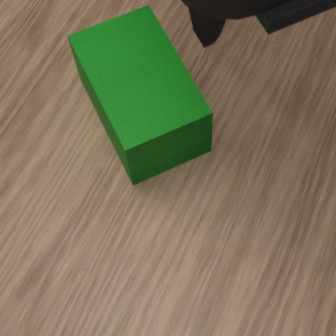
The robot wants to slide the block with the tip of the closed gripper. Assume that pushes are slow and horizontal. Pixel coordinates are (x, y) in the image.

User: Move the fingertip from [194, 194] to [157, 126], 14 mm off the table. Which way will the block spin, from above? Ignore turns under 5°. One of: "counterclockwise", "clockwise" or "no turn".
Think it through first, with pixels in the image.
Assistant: In the image, it goes mostly up.
The center of mass is at [140, 94].
The push's line passes through the center of mass.
Pushing up, through the center of mass, slides it with almost no turn.
Answer: no turn
